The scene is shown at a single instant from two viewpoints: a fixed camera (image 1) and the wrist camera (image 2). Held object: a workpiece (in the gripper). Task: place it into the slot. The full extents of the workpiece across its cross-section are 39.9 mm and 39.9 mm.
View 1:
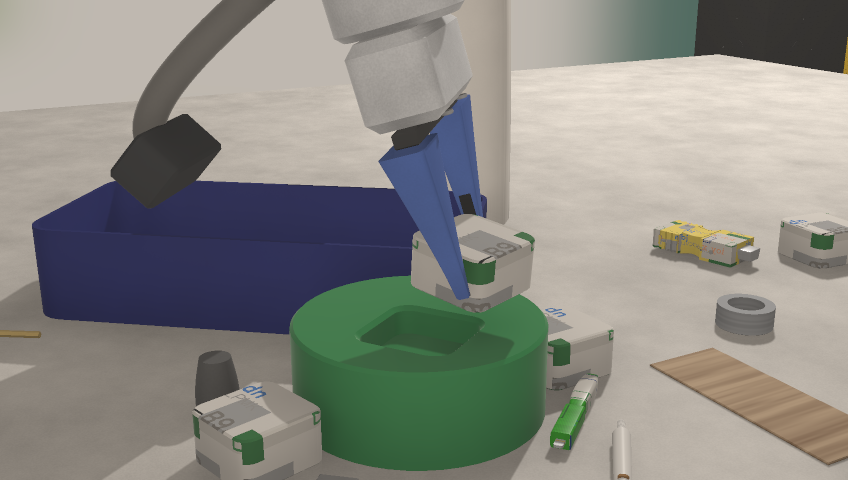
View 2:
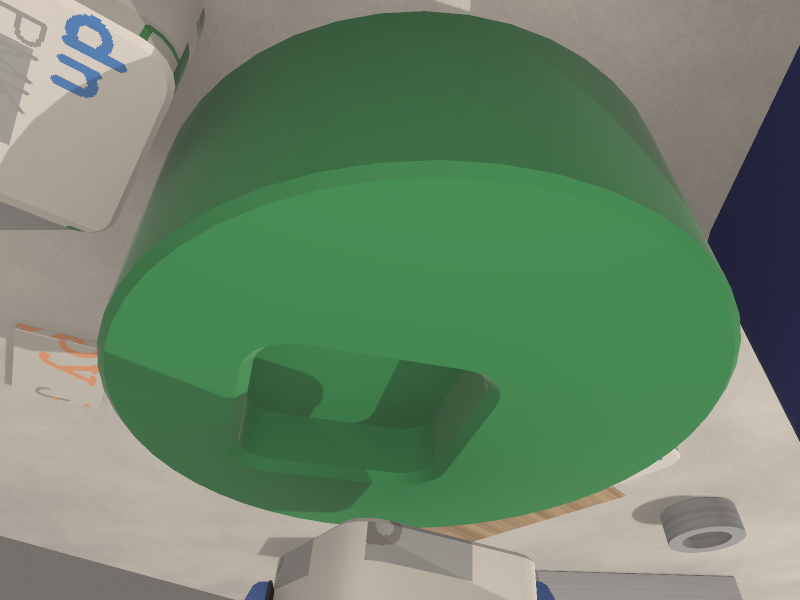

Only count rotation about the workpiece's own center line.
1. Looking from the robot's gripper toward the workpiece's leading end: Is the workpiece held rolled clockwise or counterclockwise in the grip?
clockwise
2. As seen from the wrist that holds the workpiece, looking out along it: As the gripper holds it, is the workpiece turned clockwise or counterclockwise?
clockwise
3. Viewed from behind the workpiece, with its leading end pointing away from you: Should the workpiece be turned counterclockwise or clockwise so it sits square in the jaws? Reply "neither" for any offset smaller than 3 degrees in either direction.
counterclockwise
